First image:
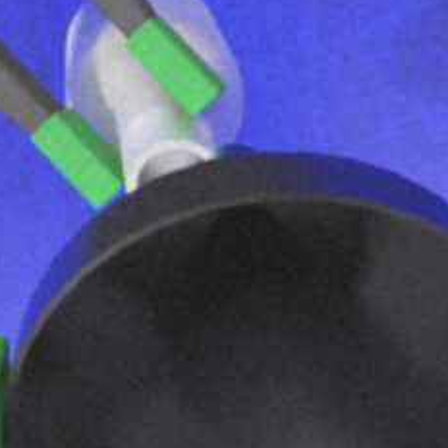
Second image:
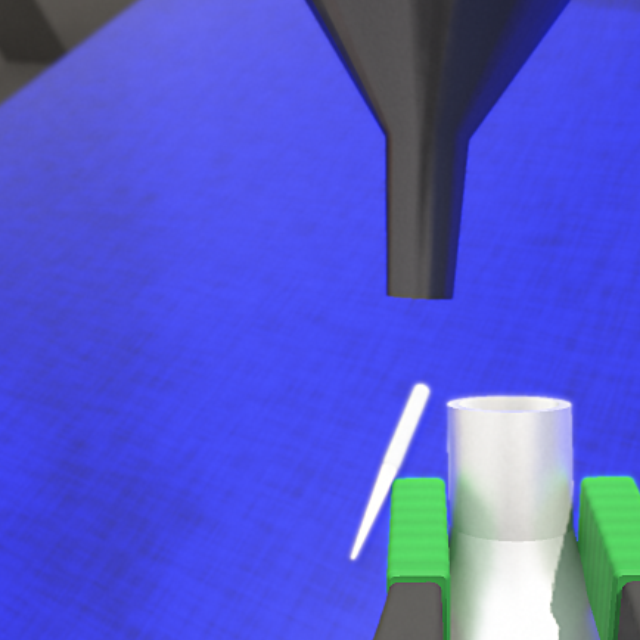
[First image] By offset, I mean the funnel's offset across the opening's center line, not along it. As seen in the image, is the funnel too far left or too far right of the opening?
Too far right
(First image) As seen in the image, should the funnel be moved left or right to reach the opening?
Left
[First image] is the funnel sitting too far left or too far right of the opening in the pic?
too far right
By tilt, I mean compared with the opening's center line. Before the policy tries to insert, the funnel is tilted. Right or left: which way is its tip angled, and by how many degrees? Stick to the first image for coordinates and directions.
Right, 5 degrees
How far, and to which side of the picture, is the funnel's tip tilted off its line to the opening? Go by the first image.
5° to the right
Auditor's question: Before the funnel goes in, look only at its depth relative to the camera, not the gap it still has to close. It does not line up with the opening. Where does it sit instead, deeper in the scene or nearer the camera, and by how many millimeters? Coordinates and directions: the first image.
Nearer the camera, 7.4 mm
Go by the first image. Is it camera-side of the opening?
Yes.
